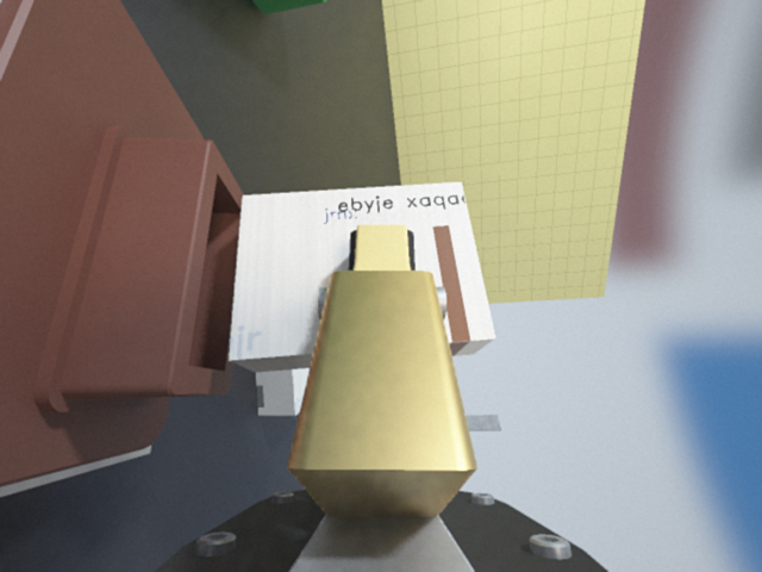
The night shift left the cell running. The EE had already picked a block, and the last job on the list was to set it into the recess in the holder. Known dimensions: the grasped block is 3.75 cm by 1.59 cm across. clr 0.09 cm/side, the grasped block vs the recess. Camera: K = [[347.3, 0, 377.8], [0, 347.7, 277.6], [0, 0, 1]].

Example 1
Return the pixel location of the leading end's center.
(248, 284)
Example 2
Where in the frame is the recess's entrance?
(221, 275)
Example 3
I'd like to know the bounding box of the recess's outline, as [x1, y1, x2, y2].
[188, 172, 243, 371]
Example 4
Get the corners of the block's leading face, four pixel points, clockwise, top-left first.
(241, 195), (262, 231), (254, 372), (227, 360)
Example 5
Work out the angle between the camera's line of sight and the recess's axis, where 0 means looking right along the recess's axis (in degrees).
69.0
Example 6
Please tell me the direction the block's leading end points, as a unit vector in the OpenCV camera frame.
[-1.00, 0.07, -0.04]
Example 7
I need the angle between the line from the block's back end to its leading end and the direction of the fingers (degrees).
95.0
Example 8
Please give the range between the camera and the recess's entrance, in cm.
8.2 cm
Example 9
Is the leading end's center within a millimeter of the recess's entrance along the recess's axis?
no
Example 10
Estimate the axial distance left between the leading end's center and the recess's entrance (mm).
4.3
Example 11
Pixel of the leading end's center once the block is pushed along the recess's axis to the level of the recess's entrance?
(229, 284)
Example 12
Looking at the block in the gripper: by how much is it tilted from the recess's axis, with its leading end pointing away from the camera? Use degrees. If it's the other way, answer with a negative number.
1.0
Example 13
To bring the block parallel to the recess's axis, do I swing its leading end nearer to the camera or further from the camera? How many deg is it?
1.0 degrees nearer
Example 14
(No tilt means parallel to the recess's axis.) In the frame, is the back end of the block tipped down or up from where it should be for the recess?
up
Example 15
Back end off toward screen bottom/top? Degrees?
Toward screen top, 4.3°
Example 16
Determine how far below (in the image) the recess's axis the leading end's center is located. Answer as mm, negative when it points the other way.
2.0
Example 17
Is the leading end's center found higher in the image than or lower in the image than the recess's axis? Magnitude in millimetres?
2.0 mm lower
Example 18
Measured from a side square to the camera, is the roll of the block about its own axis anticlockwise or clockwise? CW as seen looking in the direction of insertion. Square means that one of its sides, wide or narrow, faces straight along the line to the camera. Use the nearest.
clockwise
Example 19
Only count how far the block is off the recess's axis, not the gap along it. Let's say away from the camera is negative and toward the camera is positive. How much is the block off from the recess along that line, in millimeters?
-4.6 mm
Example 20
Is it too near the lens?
No
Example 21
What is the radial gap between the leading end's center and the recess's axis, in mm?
5.0
